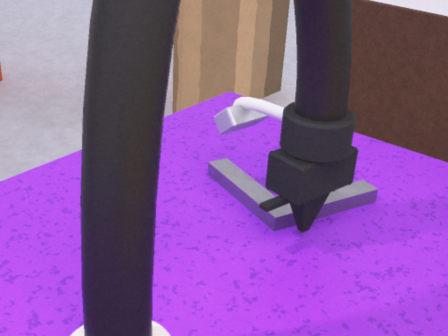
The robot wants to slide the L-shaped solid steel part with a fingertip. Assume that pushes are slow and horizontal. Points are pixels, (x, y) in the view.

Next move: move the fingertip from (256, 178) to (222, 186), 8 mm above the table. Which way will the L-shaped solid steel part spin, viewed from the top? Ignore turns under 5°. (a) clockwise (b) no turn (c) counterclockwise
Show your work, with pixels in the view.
In the view, it goes mostly left.
The center of mass is at (285, 196).
The push's line passes above the center of mass.
Pushing left, above the center of mass, turns it counterclockwise.
Answer: c
